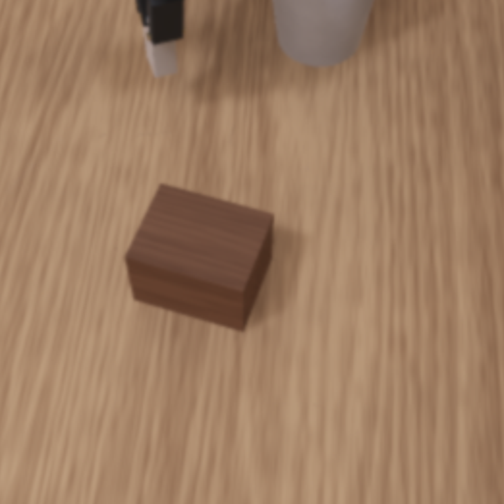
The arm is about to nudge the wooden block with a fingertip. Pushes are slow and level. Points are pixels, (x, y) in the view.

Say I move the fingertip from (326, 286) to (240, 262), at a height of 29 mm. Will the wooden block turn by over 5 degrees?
No
